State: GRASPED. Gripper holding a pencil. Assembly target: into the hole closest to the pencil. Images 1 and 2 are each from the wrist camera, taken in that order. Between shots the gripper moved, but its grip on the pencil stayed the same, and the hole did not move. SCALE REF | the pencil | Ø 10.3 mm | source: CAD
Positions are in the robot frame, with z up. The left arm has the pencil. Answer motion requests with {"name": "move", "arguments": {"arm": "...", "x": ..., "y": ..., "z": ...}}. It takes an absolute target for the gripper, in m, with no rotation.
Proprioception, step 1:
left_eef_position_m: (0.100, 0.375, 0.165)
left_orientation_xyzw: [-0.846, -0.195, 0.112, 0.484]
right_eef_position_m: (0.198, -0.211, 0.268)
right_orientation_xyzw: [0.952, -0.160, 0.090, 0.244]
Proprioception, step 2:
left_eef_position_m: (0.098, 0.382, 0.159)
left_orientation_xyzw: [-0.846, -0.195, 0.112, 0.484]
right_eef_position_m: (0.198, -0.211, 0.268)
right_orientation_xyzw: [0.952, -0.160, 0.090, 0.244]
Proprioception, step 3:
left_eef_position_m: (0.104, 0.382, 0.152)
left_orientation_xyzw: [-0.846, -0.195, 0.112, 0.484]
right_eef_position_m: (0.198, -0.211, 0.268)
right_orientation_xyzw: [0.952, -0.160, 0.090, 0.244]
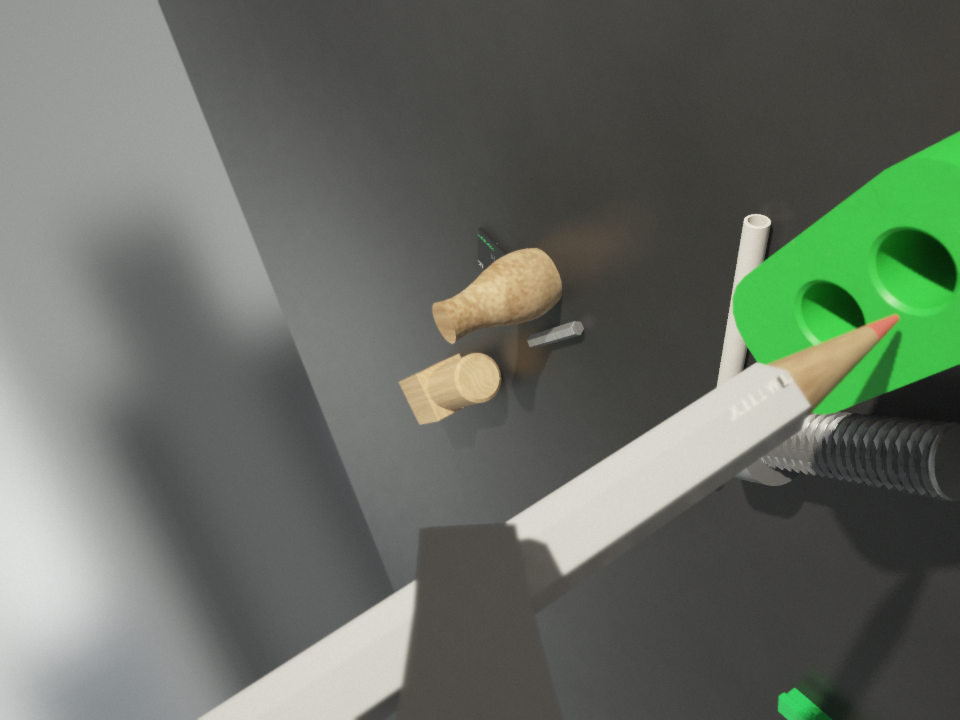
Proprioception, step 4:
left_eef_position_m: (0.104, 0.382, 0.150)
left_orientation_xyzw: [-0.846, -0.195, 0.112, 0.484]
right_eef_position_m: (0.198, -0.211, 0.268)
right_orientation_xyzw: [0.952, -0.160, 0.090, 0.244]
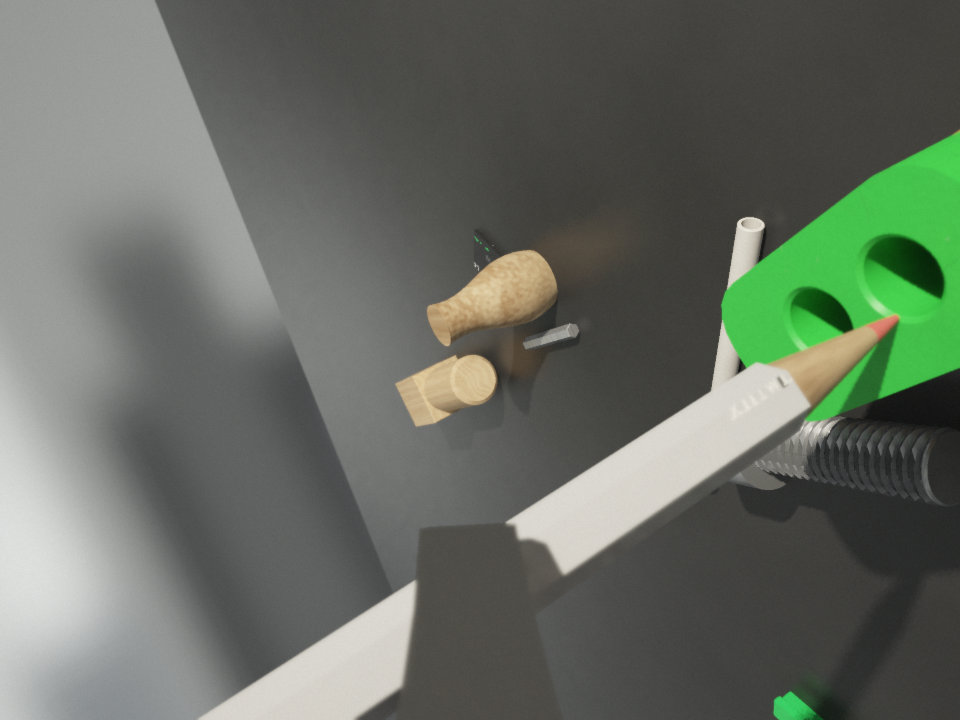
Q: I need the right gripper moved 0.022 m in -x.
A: {"name": "move", "arguments": {"arm": "right", "x": 0.176, "y": -0.211, "z": 0.268}}
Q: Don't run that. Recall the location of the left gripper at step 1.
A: (0.100, 0.375, 0.165)
